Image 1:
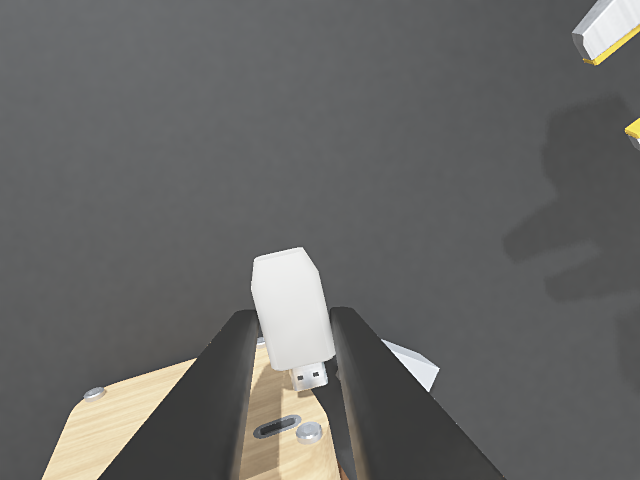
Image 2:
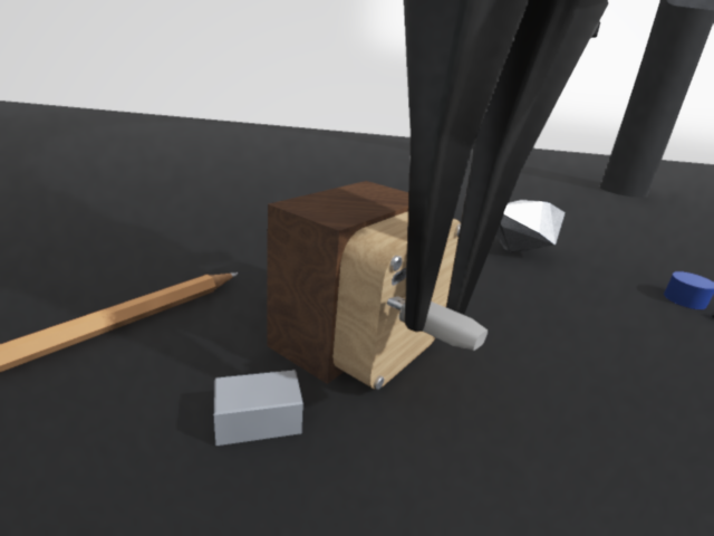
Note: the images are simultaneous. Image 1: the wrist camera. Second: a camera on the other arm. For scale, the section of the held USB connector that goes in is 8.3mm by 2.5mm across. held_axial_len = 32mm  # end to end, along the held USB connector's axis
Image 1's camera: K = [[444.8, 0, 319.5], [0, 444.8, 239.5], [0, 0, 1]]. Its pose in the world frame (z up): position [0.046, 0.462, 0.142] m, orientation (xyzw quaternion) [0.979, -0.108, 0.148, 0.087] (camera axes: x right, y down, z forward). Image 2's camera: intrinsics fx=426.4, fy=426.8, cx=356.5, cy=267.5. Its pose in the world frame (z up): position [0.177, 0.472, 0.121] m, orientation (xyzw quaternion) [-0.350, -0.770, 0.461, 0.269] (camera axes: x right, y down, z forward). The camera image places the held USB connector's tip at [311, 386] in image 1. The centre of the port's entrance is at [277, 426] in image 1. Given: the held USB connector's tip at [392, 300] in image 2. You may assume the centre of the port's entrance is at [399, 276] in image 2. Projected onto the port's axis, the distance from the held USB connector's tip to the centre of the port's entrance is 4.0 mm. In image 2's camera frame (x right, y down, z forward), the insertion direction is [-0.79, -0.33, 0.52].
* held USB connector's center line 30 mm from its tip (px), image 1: [281, 264]
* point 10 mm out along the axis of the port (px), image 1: [268, 385]
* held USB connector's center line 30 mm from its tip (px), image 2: [473, 336]
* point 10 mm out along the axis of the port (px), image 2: [423, 286]
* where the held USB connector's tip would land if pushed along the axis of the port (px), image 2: [382, 296]
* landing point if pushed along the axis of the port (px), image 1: [314, 401]
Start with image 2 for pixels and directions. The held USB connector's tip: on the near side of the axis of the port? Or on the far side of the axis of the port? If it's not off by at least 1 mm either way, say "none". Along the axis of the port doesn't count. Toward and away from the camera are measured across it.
near side
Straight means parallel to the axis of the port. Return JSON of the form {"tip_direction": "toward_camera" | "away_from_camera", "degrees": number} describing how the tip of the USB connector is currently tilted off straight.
{"tip_direction": "toward_camera", "degrees": 2}
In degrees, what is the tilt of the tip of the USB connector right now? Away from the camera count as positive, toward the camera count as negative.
-2°
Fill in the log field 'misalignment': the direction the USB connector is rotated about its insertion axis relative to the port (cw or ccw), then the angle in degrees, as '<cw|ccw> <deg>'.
cw 15
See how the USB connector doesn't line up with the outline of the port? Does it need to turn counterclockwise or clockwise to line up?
counterclockwise
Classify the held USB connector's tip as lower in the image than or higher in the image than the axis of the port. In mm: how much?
lower, 9 mm
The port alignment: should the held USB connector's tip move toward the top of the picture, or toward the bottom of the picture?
up
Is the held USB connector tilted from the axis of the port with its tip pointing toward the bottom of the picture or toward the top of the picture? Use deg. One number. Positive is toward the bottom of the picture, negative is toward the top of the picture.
0
